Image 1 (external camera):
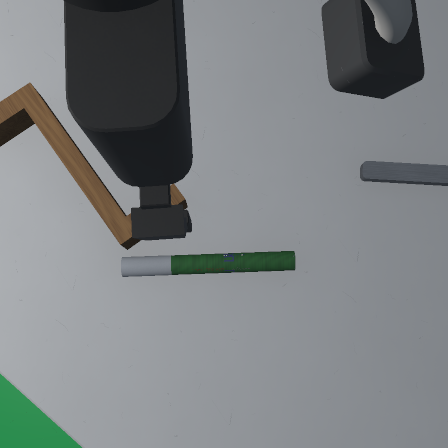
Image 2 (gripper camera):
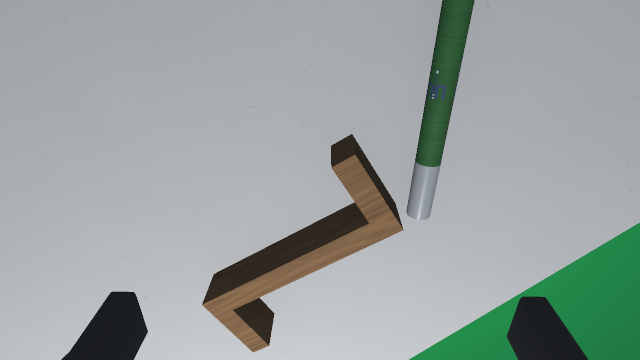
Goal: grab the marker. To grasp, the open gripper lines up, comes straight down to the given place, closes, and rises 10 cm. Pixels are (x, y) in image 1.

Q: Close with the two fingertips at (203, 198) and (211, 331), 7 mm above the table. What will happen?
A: It's held firmly, and lifts cleanly.
